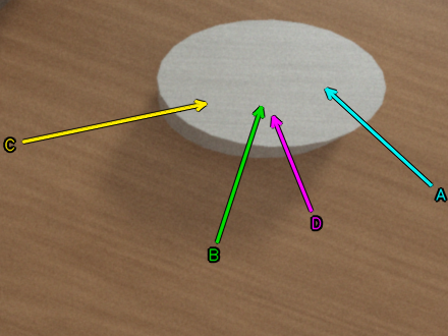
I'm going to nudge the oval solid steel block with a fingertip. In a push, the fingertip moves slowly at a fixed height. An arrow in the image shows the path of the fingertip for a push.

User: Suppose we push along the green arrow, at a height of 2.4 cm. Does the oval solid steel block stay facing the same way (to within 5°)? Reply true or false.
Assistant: true
